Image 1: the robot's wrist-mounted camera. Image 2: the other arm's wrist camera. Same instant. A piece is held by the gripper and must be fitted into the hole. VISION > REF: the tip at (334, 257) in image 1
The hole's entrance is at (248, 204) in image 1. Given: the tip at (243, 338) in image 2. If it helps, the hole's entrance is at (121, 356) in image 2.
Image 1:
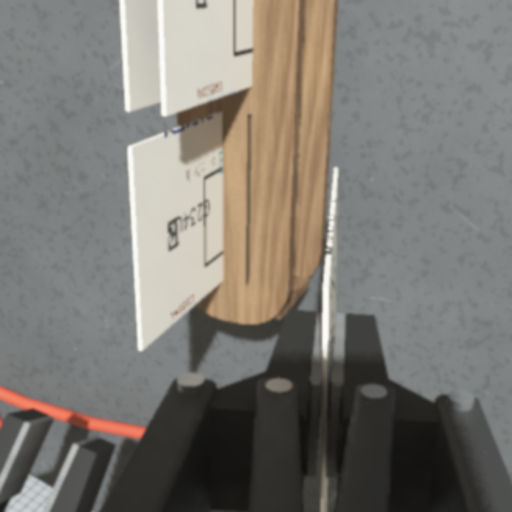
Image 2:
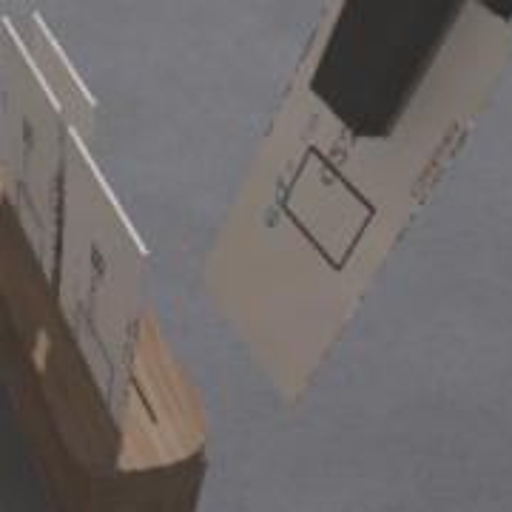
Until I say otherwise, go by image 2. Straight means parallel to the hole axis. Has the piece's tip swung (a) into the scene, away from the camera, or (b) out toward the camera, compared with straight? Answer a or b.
b
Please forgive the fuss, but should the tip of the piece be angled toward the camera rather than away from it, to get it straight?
No
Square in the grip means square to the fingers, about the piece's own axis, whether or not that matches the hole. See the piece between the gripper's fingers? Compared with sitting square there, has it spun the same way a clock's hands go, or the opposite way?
It has spun the opposite way to a clock's hands, by 3°.
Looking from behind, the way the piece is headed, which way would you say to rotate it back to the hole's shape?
Clockwise.
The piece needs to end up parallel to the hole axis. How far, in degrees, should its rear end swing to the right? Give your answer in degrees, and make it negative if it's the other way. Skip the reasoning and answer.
-13
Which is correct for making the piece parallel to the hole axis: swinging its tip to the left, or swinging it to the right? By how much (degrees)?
Right, 13°
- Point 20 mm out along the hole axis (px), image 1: (221, 223)
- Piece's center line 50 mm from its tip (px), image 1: (329, 334)
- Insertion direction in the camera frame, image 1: [0.27, -0.39, 0.88]
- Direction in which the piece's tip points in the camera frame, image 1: [0.01, -0.42, 0.91]
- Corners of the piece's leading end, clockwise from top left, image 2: (201, 281), (204, 281), (291, 402), (288, 402)
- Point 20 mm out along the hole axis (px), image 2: (128, 295)
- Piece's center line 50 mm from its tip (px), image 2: (342, 155)
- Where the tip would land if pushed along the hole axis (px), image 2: (238, 359)
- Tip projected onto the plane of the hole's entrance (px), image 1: (341, 250)
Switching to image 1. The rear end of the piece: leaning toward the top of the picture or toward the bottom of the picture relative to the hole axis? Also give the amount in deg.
Down, 1°
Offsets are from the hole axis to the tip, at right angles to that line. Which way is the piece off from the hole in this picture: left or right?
right
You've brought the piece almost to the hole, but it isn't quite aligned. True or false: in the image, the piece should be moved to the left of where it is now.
True
